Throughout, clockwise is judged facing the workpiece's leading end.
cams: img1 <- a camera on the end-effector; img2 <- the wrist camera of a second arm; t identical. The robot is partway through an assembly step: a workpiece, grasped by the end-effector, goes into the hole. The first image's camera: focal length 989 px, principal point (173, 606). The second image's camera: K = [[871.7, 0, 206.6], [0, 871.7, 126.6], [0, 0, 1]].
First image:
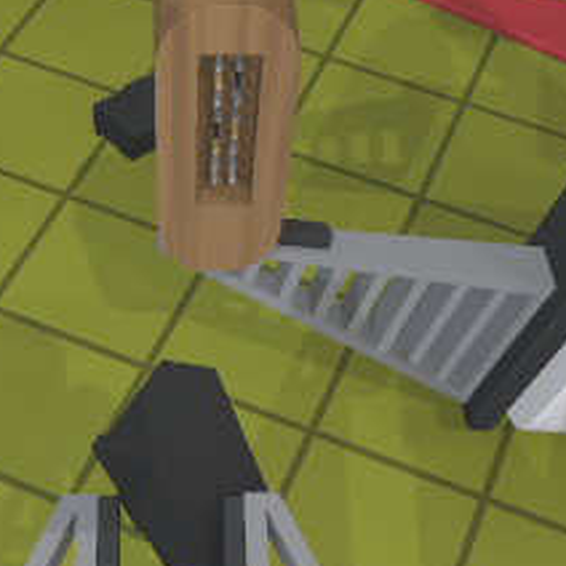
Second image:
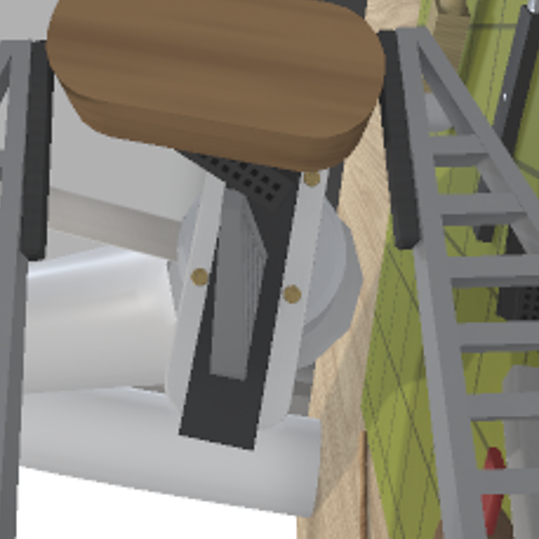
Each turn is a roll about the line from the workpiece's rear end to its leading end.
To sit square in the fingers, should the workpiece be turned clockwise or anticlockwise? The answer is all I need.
Anticlockwise

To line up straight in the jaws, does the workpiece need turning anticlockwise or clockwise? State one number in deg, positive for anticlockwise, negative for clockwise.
24

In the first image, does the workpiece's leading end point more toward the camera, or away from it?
Away
